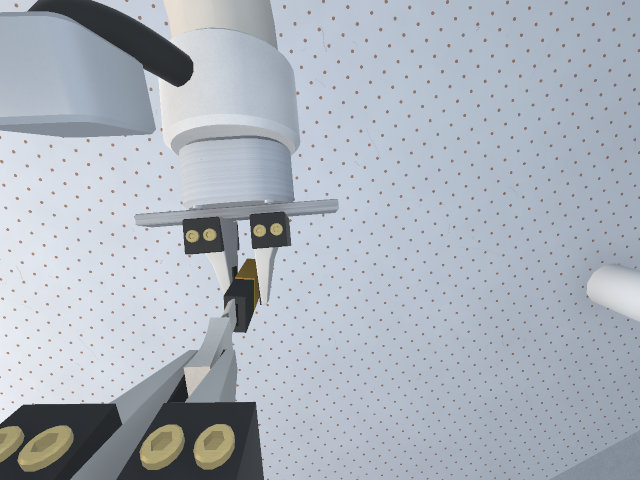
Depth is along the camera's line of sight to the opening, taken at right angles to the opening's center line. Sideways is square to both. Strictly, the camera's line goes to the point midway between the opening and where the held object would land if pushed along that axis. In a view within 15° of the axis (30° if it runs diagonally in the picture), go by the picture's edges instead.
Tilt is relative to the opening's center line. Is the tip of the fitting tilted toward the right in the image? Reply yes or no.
no
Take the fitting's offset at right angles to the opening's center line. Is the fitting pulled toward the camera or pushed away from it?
pulled
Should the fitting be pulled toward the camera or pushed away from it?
pushed
